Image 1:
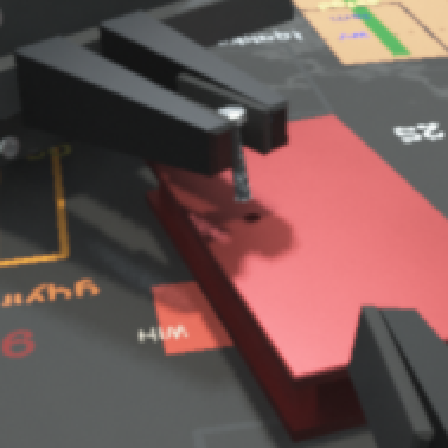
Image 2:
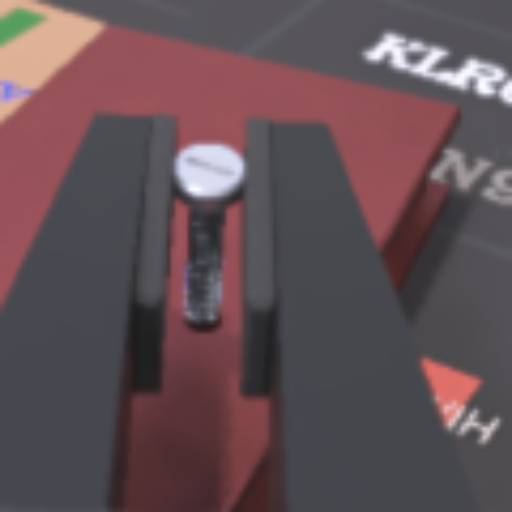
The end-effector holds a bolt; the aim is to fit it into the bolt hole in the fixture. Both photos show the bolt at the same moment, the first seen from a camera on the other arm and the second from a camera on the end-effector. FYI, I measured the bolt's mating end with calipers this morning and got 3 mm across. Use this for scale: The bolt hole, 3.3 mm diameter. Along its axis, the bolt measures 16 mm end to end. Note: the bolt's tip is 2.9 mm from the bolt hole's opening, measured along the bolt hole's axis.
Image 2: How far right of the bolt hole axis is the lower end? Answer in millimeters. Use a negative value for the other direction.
0
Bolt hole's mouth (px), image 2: (203, 321)
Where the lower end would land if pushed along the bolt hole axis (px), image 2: (201, 336)
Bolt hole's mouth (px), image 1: (252, 217)

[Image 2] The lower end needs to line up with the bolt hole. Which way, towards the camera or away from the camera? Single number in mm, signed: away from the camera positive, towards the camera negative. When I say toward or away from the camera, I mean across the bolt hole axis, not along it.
+2
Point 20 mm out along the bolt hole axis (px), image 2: (211, 120)
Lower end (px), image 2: (202, 309)

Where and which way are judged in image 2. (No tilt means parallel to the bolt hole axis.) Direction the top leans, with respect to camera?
Toward the camera.

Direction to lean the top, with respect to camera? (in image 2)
Away from the camera.
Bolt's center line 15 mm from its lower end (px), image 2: (208, 180)
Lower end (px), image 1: (244, 199)
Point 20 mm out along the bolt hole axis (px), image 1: (248, 115)
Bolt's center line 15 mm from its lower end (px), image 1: (229, 119)
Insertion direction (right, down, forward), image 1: [0.10, 0.85, 0.52]
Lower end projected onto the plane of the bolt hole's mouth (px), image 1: (244, 213)

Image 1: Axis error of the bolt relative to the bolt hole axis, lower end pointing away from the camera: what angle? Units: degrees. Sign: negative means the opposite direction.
-8.0

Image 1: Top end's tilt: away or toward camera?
away
